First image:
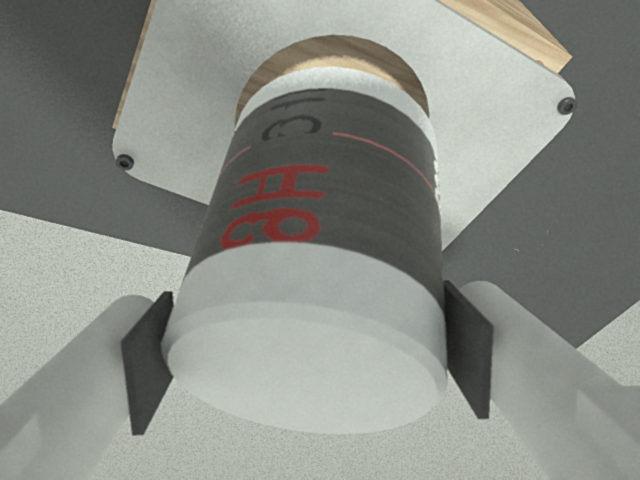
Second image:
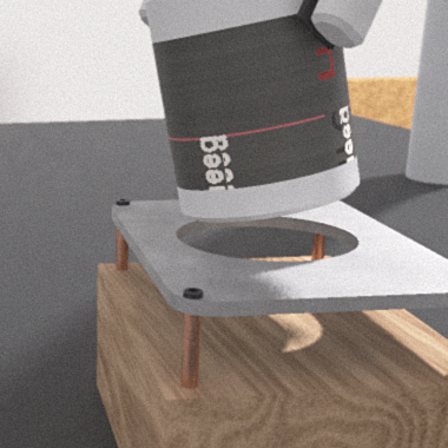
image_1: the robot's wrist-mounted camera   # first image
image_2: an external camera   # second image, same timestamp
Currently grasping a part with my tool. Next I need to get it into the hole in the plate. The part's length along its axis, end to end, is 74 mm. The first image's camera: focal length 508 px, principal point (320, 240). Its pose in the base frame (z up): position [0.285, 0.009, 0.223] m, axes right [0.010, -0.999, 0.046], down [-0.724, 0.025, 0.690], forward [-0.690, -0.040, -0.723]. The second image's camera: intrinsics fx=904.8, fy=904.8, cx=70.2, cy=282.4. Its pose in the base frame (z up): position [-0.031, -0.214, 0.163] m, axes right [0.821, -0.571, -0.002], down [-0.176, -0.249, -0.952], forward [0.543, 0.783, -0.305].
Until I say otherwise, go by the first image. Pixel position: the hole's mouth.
(332, 131)
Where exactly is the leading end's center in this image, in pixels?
(335, 152)
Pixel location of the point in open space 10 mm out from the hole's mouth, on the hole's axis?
(334, 149)
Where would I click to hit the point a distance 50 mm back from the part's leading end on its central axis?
(314, 290)
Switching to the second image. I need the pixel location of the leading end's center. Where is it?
(269, 200)
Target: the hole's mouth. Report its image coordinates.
(265, 236)
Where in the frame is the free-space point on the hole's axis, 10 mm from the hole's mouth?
(267, 208)
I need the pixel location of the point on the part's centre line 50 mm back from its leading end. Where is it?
(247, 53)
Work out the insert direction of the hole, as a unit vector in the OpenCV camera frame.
[0.00, 0.95, 0.30]
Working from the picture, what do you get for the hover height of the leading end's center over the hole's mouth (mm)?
12.6 mm
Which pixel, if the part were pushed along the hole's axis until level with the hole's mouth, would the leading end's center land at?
(266, 235)
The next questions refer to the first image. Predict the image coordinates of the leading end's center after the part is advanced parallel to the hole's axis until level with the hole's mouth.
(332, 130)
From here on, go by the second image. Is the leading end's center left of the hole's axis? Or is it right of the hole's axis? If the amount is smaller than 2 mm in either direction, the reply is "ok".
ok
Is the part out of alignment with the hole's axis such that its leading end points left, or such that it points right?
right
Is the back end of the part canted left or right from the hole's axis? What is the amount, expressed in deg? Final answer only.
left, 12°
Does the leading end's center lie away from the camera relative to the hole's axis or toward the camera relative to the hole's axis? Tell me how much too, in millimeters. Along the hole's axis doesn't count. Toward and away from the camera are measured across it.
away, 0.4 mm
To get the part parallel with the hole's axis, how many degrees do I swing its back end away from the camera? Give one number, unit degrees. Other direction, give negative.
-1
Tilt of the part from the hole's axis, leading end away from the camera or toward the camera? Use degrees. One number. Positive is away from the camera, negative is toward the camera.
-1
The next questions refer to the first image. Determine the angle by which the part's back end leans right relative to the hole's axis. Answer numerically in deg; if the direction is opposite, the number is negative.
-10
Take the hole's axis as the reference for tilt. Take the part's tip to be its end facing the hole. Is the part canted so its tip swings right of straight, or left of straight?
Right
